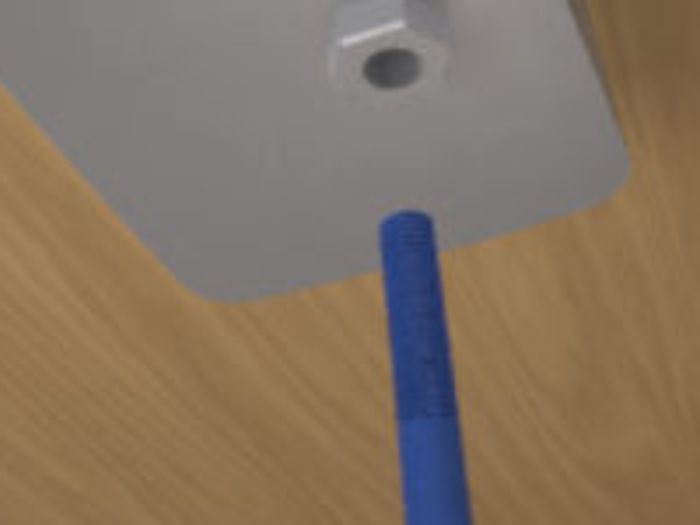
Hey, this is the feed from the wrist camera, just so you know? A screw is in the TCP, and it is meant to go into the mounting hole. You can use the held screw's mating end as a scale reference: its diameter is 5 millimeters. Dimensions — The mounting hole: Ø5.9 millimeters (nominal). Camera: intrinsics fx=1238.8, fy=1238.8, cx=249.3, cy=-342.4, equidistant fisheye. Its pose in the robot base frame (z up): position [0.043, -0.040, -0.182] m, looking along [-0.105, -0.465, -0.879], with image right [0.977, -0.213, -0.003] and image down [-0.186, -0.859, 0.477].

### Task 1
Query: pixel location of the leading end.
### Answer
(406, 225)
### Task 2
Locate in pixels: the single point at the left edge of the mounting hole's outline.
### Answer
(362, 72)
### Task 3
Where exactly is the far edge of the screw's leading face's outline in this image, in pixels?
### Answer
(408, 241)
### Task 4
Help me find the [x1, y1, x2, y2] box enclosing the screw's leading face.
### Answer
[378, 209, 433, 241]
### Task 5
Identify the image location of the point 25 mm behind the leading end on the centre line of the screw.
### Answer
(434, 478)
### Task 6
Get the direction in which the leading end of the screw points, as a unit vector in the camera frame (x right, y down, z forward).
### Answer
[0.00, -0.44, 0.90]
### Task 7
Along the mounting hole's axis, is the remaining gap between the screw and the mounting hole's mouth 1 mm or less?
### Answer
No
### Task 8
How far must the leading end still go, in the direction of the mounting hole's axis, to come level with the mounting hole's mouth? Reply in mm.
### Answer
17.6 mm
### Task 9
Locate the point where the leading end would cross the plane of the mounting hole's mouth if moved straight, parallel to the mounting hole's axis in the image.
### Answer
(390, 79)
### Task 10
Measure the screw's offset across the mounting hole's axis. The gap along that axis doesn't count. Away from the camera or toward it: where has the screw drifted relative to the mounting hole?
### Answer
Away from it
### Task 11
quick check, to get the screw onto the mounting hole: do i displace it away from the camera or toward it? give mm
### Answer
toward the camera, 1.4 mm
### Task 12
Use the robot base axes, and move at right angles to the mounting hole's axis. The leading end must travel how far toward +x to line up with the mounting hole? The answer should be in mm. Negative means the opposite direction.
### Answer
0.5
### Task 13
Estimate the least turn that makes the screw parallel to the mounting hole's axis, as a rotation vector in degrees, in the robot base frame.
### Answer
[2, -1, 0]
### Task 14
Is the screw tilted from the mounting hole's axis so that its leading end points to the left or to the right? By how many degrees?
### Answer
Left, 1°
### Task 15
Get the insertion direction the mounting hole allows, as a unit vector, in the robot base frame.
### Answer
[0.00, 0.00, -1.00]
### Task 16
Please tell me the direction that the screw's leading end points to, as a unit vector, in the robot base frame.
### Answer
[-0.01, -0.04, -1.00]
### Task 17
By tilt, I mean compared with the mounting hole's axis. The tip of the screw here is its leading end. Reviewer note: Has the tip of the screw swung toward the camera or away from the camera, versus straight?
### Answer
The tip has swung 2° away from the camera.
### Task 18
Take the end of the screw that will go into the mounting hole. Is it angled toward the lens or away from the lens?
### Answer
Away from the lens
